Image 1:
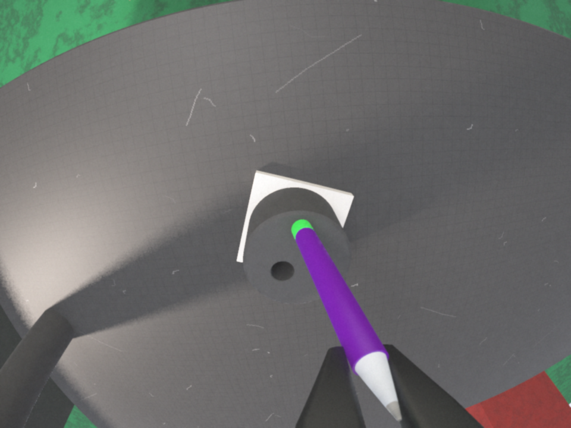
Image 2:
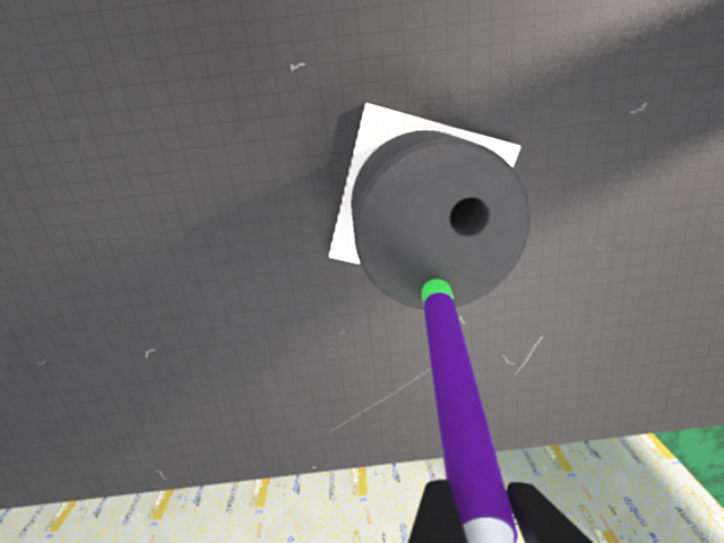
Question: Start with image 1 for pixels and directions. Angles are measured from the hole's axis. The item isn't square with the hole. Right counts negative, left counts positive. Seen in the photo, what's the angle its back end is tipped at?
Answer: -7°
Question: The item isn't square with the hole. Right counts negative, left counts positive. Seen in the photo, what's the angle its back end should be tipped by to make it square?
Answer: 7°
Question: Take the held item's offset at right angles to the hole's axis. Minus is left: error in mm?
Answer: 13.1 mm
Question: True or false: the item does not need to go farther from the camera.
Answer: False
